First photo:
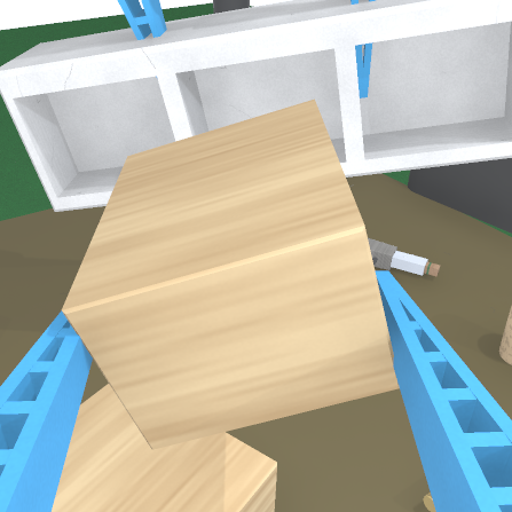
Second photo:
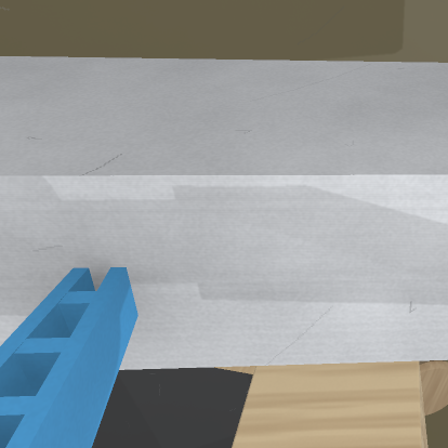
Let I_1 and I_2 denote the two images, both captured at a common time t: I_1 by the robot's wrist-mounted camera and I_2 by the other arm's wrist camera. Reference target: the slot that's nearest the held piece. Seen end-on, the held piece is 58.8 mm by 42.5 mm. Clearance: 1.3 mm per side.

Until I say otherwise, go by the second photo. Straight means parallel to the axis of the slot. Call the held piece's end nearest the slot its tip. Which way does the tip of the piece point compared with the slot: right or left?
Left
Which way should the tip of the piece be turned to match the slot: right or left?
Right
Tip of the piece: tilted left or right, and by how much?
Left by 8°
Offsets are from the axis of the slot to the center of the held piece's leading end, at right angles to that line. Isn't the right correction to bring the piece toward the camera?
Yes
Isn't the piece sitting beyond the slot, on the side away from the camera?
Yes
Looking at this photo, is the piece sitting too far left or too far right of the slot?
It's sitting too far left.
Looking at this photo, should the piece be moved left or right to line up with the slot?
It should be moved right.
